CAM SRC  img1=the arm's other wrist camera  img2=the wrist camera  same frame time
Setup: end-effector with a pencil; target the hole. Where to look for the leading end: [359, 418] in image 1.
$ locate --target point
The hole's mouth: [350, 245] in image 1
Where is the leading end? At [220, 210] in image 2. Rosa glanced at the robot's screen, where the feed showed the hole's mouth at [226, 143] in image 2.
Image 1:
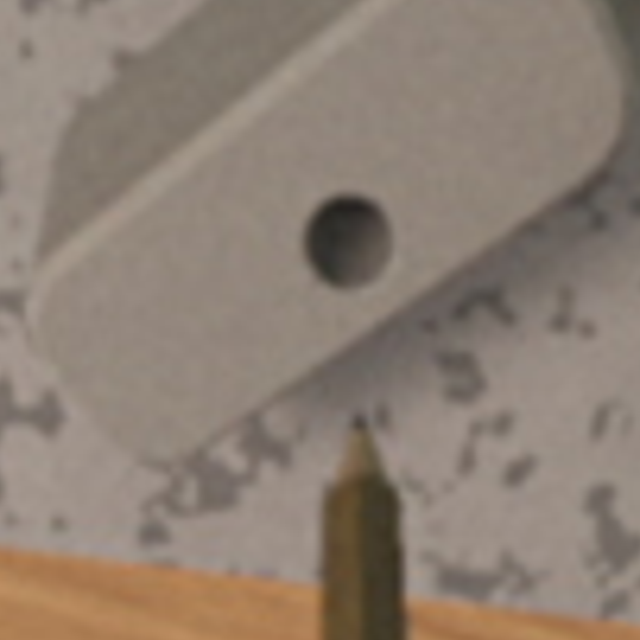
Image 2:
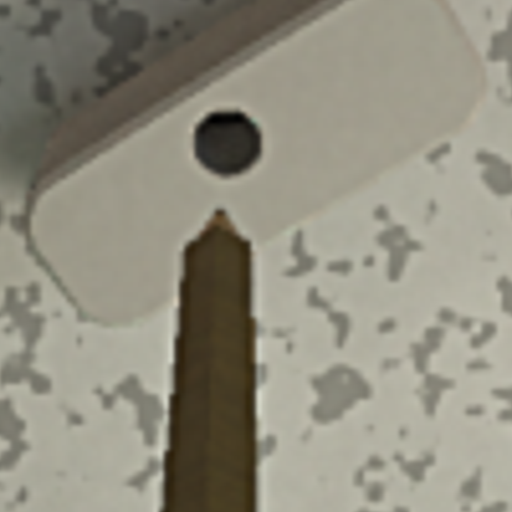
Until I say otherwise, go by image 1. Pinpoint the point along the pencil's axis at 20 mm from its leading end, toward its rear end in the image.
[361, 510]

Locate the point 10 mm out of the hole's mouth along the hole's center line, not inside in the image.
[349, 285]

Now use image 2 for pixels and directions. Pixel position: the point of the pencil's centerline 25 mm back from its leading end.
[218, 272]

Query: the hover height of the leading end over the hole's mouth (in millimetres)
40.3 mm

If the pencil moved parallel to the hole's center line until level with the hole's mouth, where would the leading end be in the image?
[218, 142]

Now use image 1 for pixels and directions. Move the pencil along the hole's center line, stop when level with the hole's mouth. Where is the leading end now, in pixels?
[361, 246]

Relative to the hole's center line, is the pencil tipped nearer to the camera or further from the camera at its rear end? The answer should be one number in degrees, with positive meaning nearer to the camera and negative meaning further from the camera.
+2

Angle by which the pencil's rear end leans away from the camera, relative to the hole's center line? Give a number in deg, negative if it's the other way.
-2

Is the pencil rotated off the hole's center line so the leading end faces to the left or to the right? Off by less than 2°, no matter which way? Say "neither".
neither
